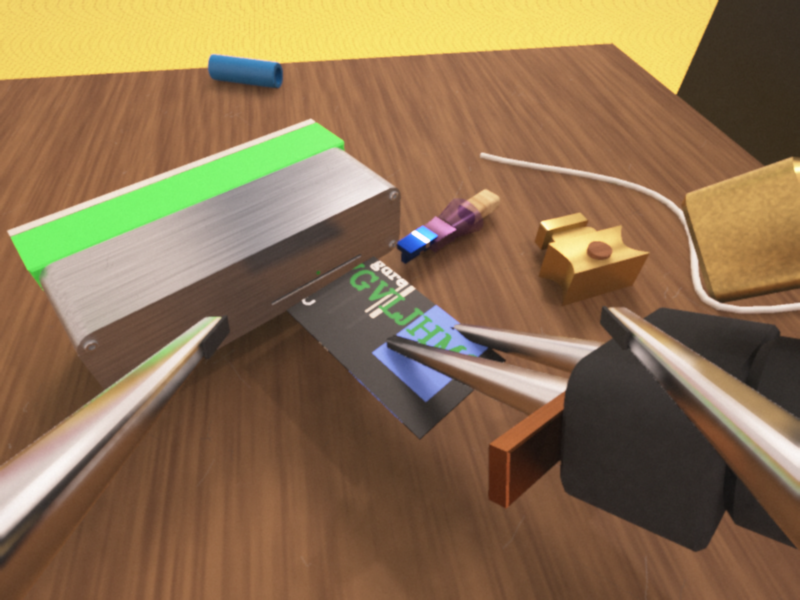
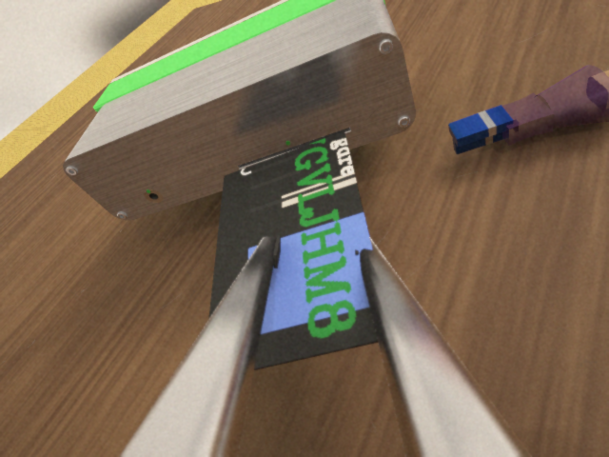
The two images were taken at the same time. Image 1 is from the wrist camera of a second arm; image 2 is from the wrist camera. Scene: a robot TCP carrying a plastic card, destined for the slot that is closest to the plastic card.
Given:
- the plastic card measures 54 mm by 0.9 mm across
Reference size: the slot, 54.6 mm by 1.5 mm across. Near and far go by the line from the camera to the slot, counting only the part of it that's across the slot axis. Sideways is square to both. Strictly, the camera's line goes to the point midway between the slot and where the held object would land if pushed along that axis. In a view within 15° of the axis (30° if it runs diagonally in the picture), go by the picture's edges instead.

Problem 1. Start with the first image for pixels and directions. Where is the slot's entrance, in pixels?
x=318, y=277

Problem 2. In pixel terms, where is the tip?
x=332, y=282

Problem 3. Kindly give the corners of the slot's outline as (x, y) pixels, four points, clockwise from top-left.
x=273, y=301, x=359, y=254, x=359, y=256, x=274, y=303

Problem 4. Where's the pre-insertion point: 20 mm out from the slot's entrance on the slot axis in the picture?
x=342, y=300

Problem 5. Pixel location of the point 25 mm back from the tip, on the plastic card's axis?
x=366, y=311

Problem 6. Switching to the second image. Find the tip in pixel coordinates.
x=282, y=154

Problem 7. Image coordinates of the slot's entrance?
x=291, y=149

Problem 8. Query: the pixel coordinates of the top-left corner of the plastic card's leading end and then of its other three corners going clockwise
x=226, y=174, x=340, y=131, x=341, y=133, x=228, y=175

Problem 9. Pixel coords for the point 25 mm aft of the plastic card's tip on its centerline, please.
x=284, y=197

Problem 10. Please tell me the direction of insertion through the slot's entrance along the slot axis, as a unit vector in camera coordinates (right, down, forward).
[0.00, -0.75, 0.67]

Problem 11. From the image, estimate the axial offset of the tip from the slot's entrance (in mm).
14

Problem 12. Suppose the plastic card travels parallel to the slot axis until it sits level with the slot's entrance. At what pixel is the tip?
x=283, y=135

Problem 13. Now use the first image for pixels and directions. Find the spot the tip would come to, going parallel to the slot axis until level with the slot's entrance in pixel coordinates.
x=316, y=267

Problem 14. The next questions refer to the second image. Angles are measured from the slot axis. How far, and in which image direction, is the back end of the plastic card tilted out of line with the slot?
4.1° to the right

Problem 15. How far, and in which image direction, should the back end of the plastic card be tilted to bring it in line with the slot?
4.1° to the left

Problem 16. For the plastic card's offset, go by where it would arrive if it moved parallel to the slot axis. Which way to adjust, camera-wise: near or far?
Far.

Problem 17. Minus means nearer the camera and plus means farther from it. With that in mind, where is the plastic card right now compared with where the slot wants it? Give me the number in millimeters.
-7 mm

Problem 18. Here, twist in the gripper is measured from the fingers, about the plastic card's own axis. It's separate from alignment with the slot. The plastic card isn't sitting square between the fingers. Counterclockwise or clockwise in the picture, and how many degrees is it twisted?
Counterclockwise, 19.7°

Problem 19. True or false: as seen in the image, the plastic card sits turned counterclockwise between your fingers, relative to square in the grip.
True

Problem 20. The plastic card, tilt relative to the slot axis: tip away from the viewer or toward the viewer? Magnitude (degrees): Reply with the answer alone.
0.7° toward

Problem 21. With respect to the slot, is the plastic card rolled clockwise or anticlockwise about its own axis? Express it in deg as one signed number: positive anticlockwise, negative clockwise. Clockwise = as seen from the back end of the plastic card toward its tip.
-0.4

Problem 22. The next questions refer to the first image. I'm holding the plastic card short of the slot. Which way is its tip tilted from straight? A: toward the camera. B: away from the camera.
A

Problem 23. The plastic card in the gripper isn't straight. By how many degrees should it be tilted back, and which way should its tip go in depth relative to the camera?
3.7°, tip away from the camera
